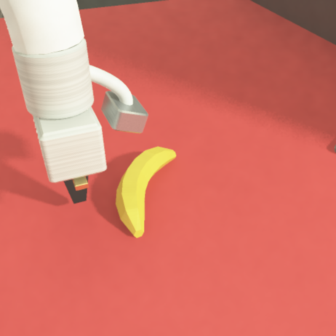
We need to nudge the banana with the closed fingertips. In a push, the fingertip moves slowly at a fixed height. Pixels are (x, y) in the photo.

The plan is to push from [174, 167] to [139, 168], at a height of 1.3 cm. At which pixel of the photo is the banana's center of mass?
[140, 181]

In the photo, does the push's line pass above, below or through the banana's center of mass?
Above it

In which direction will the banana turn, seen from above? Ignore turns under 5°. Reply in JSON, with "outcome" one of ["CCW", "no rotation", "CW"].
{"outcome": "CCW"}
